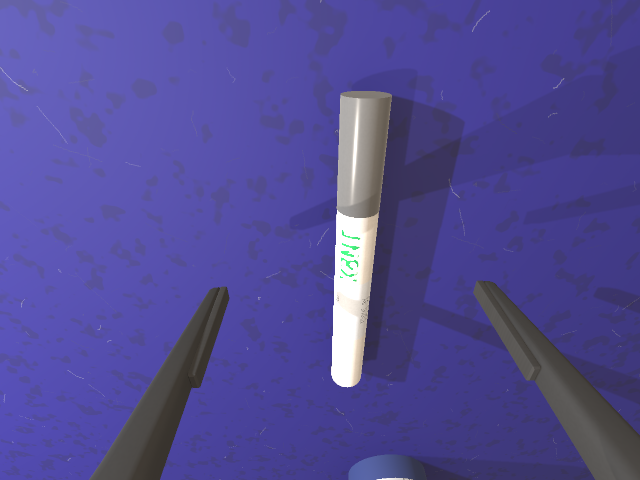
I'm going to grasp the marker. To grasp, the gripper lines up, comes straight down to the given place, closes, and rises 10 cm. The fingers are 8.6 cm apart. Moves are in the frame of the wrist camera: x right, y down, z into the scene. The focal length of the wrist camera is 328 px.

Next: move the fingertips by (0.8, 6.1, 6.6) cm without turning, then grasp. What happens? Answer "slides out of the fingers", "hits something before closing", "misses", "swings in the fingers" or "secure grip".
misses

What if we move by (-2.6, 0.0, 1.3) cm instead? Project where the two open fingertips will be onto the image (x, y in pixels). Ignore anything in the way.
(171, 286) and (391, 281)

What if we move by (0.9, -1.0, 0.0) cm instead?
(254, 262) and (500, 256)

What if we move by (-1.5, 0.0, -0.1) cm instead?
(185, 292) and (432, 286)

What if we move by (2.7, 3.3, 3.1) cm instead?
(309, 354) and (502, 350)

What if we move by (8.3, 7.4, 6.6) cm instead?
(412, 406) and (569, 402)
